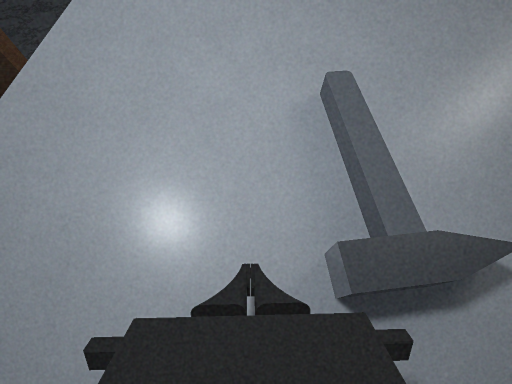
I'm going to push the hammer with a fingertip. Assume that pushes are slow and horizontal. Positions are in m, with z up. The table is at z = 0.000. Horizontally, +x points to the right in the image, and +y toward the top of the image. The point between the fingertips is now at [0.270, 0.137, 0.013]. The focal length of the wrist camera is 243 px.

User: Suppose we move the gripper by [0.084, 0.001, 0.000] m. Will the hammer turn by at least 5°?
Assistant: Yes

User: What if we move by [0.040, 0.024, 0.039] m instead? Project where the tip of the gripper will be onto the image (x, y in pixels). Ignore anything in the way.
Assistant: [337, 198]

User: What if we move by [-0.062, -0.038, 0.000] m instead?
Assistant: [118, 348]

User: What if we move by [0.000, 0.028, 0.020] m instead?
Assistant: [250, 207]
